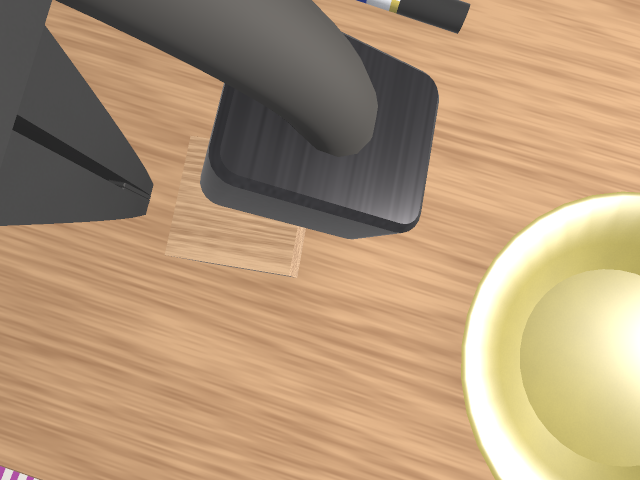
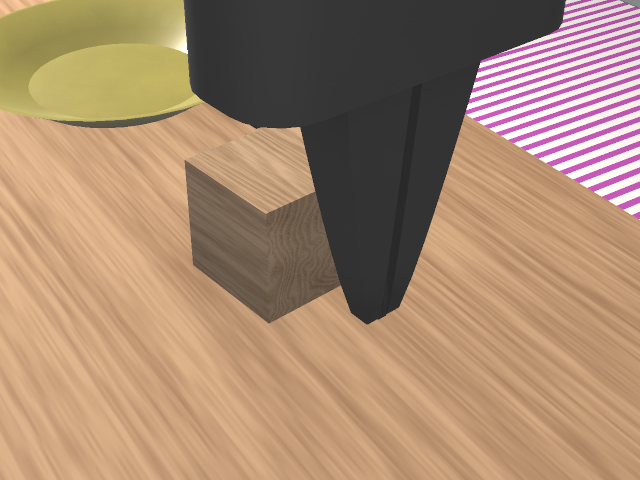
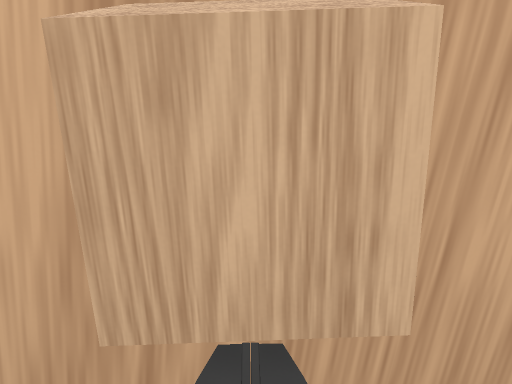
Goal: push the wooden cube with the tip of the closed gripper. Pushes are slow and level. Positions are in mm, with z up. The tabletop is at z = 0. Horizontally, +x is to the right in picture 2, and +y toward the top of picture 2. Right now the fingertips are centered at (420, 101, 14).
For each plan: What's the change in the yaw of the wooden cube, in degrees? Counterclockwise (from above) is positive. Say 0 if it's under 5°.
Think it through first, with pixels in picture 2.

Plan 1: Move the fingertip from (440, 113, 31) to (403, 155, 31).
Center of mass: (277, 218)
Path: (424, 261) to (330, 203)
Looking along the push, its line passes 21 mm right of the center of mass.
Pushing on the right turns it counterclockwise.
Answer: 12
